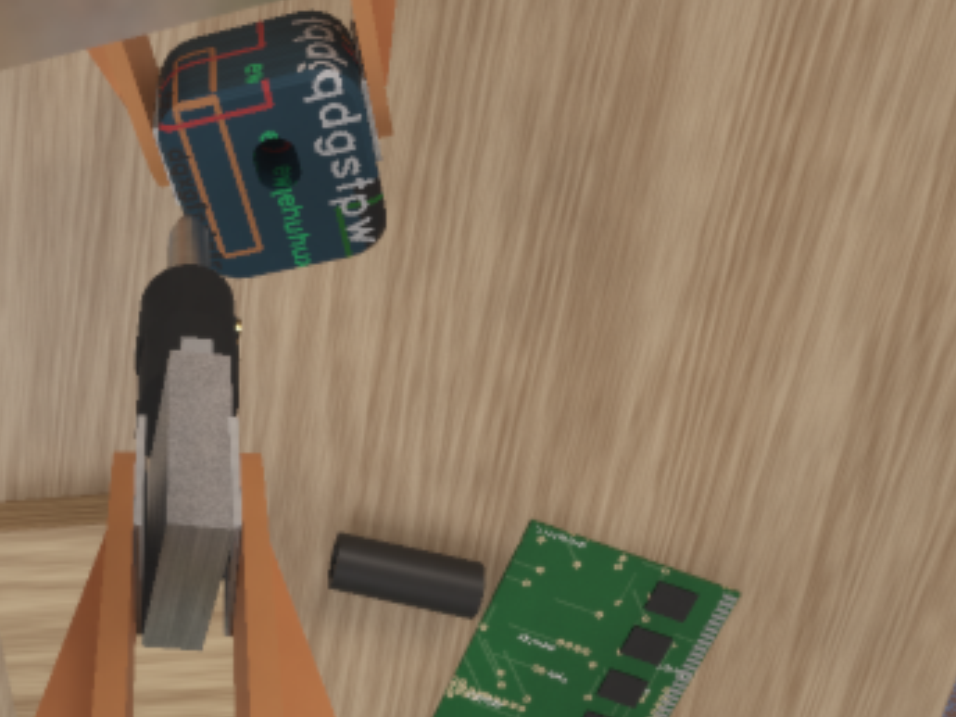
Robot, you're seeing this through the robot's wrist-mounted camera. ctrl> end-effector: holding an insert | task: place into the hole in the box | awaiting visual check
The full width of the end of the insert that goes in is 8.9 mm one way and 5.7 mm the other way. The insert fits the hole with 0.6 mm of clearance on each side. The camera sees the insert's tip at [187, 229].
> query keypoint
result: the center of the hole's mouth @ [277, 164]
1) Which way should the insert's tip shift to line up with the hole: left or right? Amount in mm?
right, 14 mm

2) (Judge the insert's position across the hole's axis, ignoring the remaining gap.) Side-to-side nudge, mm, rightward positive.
14 mm

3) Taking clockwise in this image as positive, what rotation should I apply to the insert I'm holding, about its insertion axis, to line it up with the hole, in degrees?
-24°

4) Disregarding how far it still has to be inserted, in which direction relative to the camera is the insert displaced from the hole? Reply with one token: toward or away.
toward

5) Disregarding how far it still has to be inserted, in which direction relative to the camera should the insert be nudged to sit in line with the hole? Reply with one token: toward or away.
away

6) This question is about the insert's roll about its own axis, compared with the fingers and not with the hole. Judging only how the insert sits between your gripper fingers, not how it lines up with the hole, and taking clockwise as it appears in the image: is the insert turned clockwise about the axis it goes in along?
Yes

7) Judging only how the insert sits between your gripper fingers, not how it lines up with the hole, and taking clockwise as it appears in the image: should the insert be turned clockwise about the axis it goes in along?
No

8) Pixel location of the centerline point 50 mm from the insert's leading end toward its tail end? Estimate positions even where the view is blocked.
[186, 504]

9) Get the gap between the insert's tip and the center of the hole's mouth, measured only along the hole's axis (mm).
19 mm

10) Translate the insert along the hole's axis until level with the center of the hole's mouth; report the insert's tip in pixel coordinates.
[188, 153]

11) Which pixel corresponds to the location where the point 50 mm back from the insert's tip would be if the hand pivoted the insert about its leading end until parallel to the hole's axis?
[186, 504]

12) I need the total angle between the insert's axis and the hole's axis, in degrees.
0°
